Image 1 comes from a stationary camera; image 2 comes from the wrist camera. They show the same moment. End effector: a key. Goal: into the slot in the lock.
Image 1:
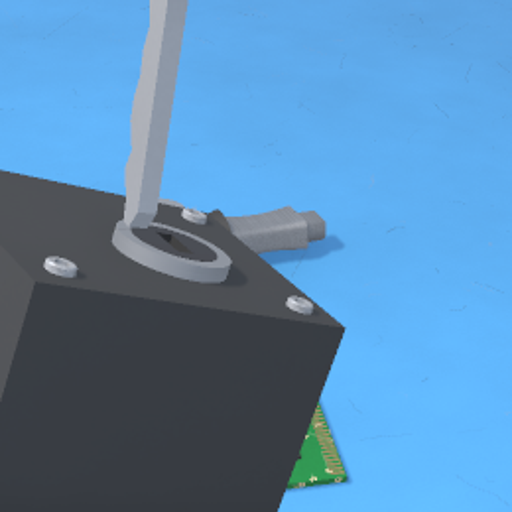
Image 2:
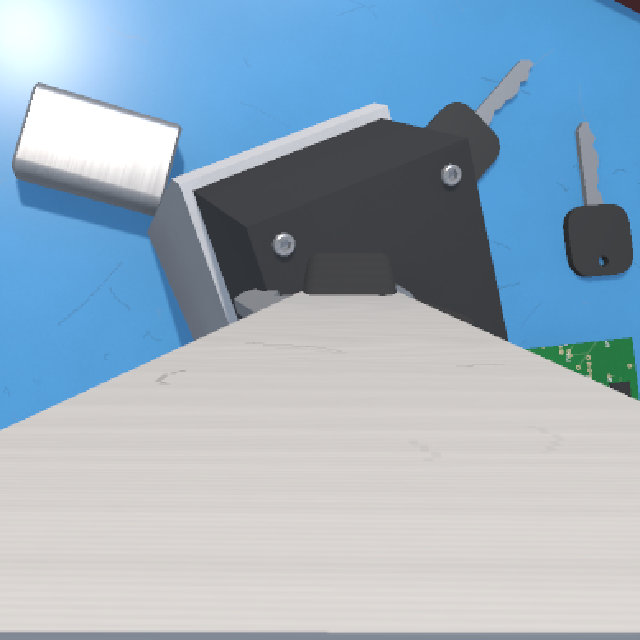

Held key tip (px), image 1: (135, 224)
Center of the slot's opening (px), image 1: (174, 243)
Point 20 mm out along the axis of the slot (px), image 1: (214, 118)
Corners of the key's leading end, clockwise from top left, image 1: (123, 220), (141, 221), (147, 228), (128, 227)
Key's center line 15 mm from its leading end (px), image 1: (151, 110)
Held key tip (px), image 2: (251, 297)
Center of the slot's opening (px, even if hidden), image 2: (381, 327)
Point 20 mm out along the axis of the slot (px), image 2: (434, 364)
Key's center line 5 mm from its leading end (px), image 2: (259, 301)
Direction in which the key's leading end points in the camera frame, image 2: [-0.35, -0.13, 0.93]
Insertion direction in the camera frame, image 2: [-0.41, -0.28, 0.87]
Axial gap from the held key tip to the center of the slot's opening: 9 mm
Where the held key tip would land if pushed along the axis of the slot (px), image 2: (233, 281)
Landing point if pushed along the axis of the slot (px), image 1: (114, 291)

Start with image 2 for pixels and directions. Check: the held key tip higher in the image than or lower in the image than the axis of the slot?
Higher

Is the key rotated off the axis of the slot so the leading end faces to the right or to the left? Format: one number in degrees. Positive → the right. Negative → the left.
4

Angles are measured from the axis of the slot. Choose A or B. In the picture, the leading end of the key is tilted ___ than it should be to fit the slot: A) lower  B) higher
A

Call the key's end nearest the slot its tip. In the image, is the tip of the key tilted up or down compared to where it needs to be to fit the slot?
down

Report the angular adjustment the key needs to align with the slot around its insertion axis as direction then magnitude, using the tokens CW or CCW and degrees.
CCW 7

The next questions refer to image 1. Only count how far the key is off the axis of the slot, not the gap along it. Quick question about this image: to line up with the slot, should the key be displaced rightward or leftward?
It should be displaced rightward.

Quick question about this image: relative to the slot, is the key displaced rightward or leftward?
It's displaced leftward.
